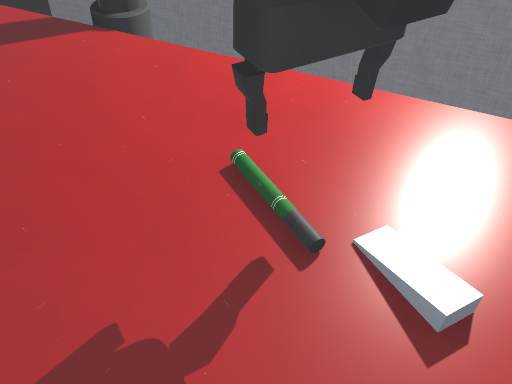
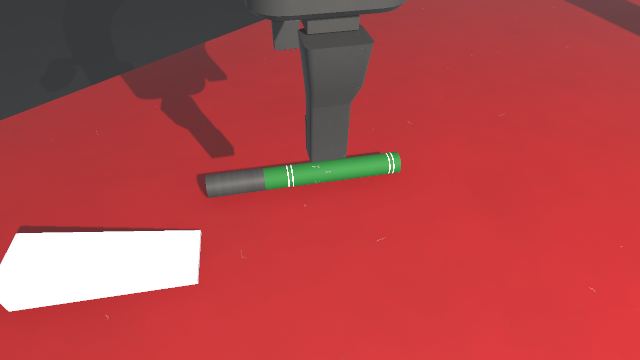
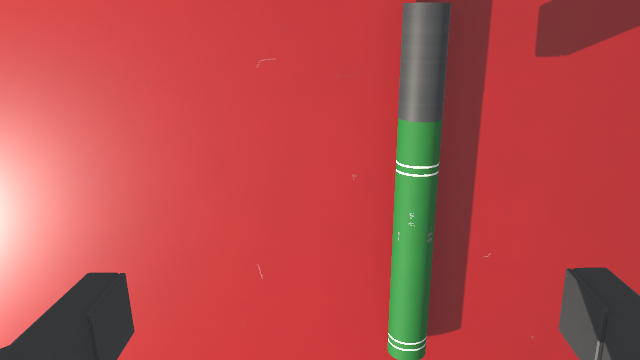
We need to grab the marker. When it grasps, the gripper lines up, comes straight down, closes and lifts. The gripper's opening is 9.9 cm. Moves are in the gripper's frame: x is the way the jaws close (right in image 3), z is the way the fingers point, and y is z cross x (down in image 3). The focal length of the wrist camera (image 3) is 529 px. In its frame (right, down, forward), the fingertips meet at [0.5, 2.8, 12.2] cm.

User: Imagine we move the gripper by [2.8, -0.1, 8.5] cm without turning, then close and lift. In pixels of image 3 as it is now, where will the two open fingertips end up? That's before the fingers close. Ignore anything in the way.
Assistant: [284, 182] and [546, 177]

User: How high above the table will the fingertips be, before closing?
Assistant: 0.9 cm

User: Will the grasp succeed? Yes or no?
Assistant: Yes

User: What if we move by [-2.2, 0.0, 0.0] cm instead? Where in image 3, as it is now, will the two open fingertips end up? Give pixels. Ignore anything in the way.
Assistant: [39, 303] and [464, 299]

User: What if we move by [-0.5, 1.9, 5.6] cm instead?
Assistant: [184, 265] and [473, 262]

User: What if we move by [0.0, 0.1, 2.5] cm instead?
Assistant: [164, 257] and [524, 253]

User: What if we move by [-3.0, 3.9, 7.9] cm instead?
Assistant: [144, 284] and [392, 282]
